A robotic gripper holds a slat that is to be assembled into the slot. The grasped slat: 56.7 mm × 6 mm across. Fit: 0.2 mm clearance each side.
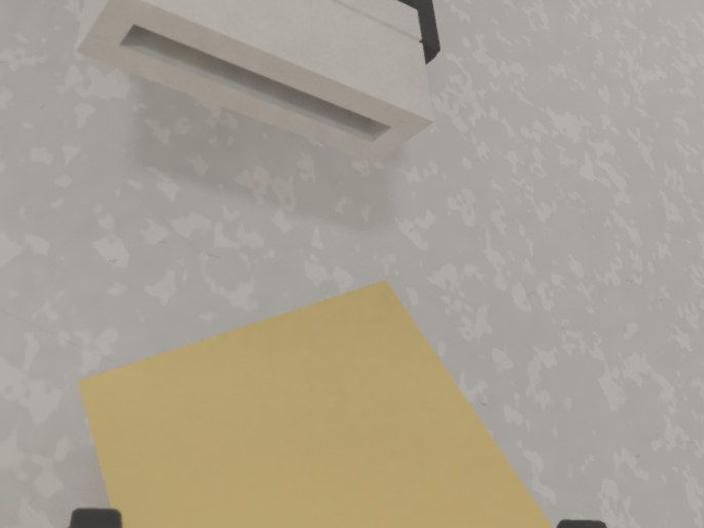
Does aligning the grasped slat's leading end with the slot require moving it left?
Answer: No
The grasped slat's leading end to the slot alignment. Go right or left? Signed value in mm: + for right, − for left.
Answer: 4.2
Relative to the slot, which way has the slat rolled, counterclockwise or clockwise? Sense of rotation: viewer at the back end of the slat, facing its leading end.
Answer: Counterclockwise
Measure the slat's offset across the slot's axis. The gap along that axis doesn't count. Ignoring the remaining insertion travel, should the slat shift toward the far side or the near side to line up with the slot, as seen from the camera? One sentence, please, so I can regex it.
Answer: It should shift toward the near side.
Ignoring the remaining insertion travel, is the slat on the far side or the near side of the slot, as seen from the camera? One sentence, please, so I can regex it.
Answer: It is on the far side.
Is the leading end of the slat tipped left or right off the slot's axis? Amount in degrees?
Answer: Left, 22°
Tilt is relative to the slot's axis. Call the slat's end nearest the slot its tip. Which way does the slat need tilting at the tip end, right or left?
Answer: Right
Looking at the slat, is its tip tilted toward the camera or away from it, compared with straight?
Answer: away
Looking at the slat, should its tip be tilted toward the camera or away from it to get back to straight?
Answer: toward
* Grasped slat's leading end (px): (240, 337)
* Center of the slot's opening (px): (264, 88)
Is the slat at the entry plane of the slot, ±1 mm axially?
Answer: No
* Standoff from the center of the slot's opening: 43.4 mm
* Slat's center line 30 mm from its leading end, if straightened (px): (237, 526)
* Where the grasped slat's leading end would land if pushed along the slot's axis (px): (243, 133)
